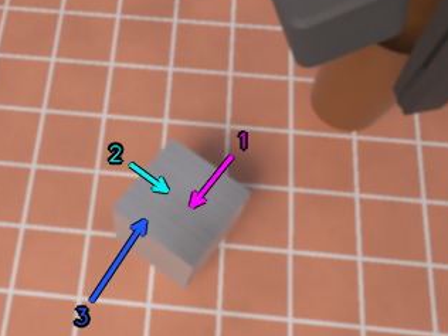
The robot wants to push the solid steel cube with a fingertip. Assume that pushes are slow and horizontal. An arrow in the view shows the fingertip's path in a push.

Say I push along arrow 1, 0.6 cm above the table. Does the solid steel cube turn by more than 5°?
No.
